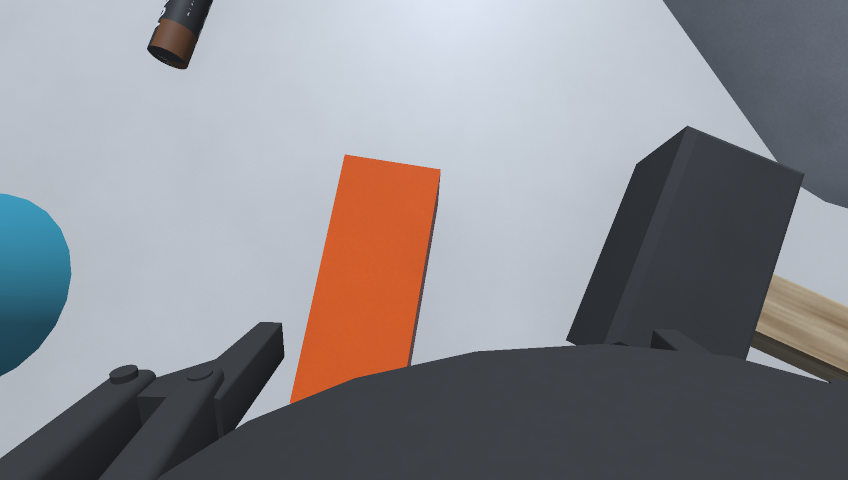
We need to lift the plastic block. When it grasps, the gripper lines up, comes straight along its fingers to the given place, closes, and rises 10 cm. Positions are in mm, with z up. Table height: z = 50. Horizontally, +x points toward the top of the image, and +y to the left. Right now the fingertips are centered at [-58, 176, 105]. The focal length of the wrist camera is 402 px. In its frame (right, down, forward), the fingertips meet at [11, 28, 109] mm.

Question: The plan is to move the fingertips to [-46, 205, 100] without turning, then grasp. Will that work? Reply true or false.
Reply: false

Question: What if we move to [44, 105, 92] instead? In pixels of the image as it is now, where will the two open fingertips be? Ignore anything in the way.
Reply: [518, 38] and [804, 40]

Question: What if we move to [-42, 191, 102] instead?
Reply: [242, 279] and [587, 285]
